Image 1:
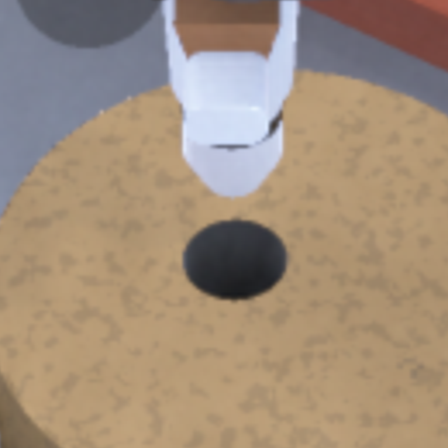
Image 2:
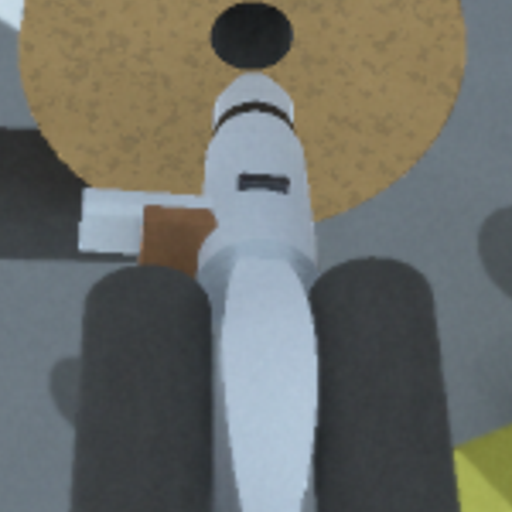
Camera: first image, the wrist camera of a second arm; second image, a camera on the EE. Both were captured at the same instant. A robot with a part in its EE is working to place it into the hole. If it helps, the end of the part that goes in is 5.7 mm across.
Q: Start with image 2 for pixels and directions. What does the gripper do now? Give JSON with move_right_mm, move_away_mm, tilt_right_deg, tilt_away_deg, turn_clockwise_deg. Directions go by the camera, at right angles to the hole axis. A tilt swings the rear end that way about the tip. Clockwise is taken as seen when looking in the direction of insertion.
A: {"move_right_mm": 0.0, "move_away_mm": 0.0, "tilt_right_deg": 0, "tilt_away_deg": 0, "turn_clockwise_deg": 0}
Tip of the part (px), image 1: [233, 175]
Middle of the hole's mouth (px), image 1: [235, 259]
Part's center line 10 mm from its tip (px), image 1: [231, 44]
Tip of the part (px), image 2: [253, 91]
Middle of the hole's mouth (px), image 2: [251, 36]
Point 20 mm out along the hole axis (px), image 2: [256, 212]
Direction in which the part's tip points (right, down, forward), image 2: [-0.03, -0.45, 0.89]
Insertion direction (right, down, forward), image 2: [-0.03, -0.45, 0.89]
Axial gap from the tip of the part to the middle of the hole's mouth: 6.9 mm
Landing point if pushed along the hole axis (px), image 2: [251, 36]
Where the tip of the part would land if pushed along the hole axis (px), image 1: [234, 259]

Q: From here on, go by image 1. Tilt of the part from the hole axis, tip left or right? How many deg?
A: 0.0°

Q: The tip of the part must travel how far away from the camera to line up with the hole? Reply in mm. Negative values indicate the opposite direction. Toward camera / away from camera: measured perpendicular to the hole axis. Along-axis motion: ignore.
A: 0.0
